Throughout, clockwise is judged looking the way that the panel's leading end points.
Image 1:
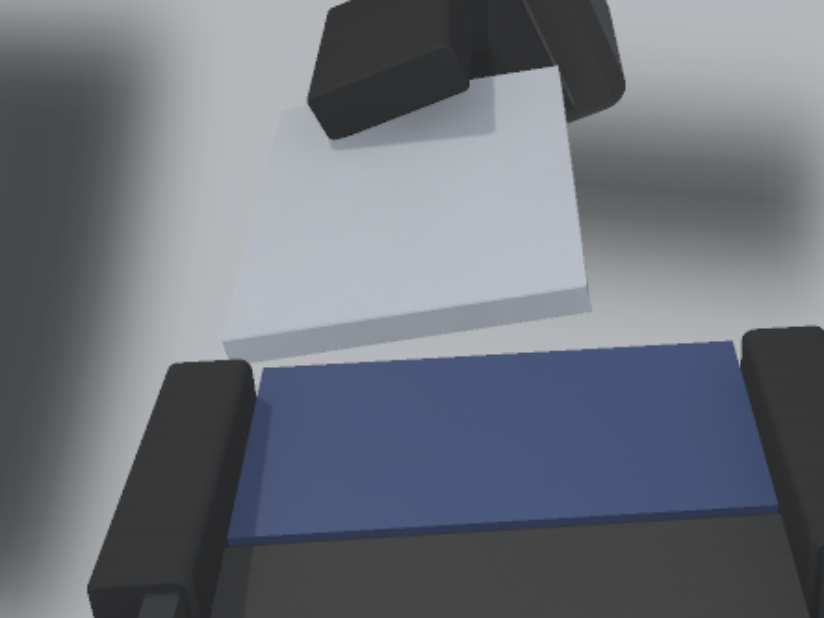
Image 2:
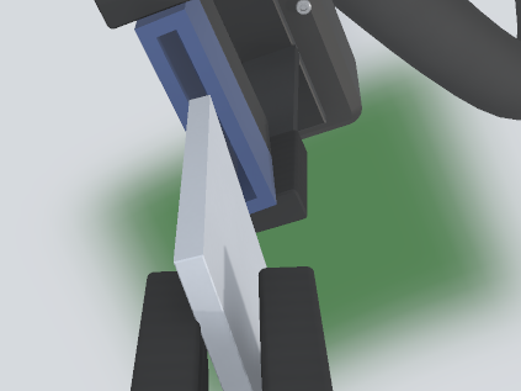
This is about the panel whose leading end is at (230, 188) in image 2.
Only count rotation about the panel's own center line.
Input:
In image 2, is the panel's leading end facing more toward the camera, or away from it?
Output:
away
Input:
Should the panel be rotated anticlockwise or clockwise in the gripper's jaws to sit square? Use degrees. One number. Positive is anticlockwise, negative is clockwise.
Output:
-14
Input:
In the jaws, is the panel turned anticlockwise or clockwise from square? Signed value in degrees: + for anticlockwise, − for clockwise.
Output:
14
